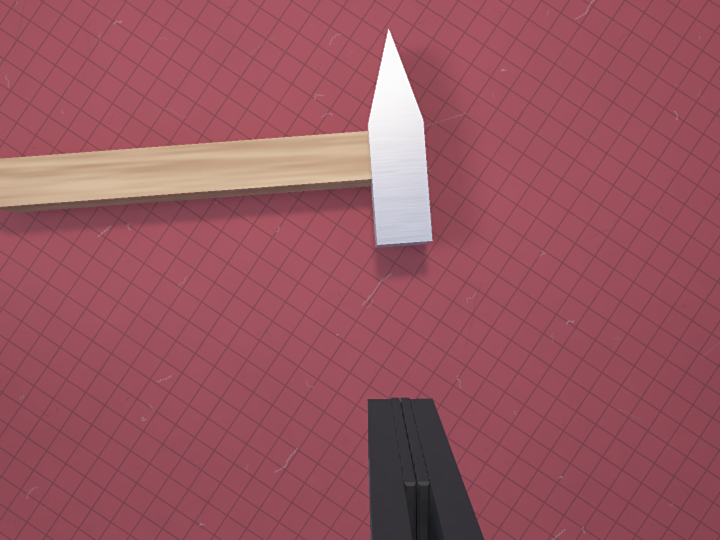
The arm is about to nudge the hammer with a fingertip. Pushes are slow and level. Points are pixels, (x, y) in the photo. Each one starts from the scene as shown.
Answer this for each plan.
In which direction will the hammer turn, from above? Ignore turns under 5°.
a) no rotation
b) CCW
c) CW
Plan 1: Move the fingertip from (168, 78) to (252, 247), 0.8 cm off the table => b
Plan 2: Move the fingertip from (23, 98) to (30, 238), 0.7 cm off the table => b
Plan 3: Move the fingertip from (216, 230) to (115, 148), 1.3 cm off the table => c
